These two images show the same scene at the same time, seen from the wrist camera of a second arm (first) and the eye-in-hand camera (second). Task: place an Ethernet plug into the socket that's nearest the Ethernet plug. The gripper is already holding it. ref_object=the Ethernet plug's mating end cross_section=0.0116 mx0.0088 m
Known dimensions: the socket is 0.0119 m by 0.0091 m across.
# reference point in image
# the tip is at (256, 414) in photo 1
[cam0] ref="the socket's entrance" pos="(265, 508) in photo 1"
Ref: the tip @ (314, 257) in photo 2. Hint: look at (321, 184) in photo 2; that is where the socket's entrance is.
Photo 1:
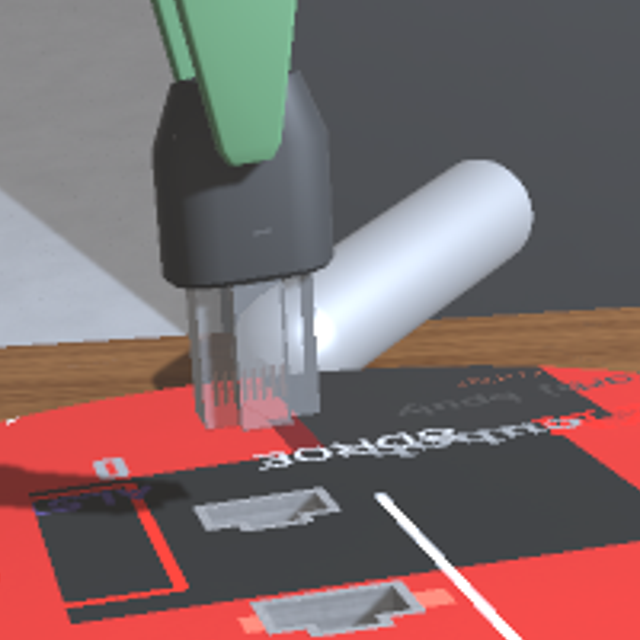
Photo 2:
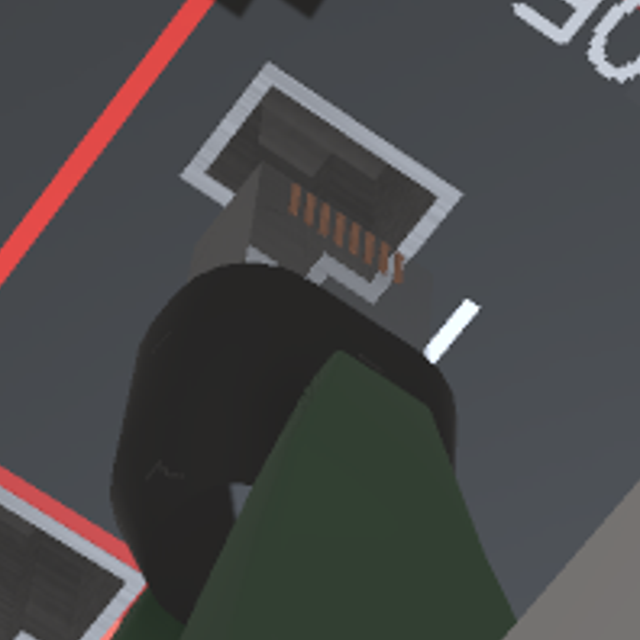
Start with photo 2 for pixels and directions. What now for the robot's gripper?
Swing the Ethernet plug's tail end 2° closer to the camera, pivoting on its tip. Then push it straight in.
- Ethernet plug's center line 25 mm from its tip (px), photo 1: (240, 170)
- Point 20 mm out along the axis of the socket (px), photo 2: (308, 336)
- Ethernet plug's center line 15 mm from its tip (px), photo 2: (297, 390)
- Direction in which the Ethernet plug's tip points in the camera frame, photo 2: [0.04, -0.51, 0.86]
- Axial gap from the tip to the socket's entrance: 1.02 cm
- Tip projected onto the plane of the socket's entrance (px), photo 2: (320, 184)
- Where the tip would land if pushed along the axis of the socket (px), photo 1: (264, 509)
